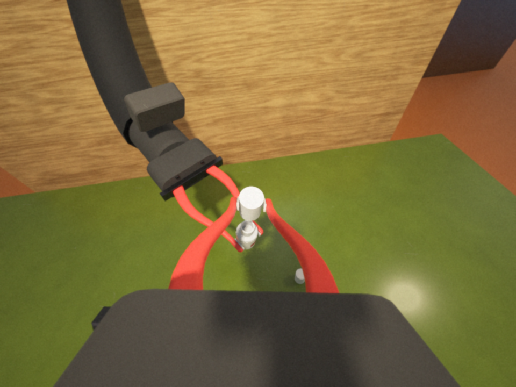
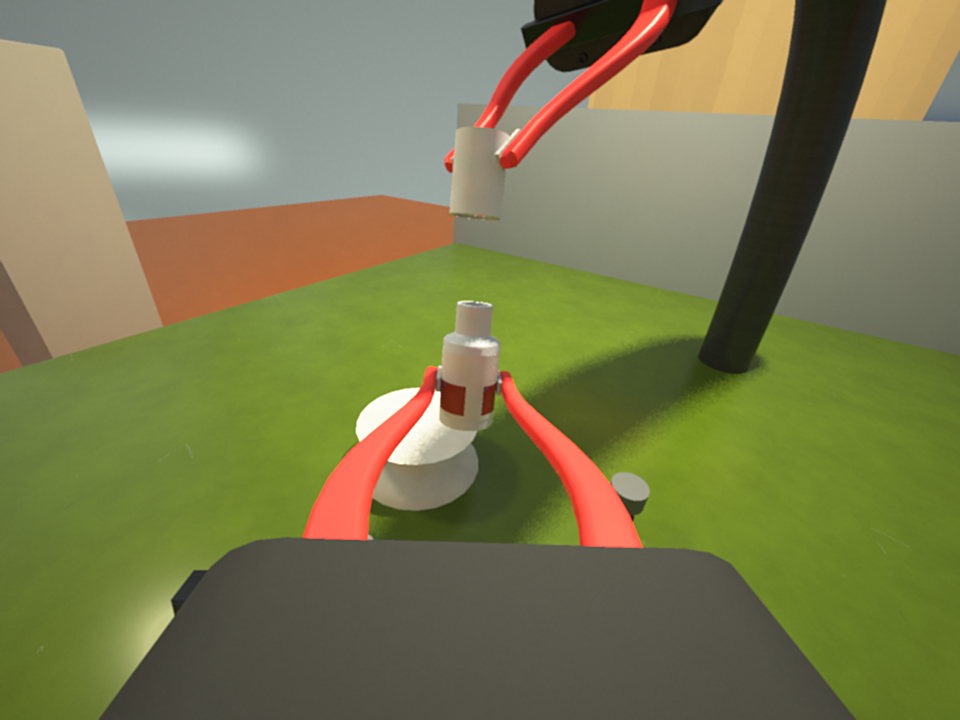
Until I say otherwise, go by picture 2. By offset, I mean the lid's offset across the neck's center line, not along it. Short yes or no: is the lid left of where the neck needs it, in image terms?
Yes
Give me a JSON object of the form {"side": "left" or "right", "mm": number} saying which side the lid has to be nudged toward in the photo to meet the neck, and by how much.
{"side": "right", "mm": 2}
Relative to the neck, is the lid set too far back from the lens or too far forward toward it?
Too far forward toward the lens, 2 mm.
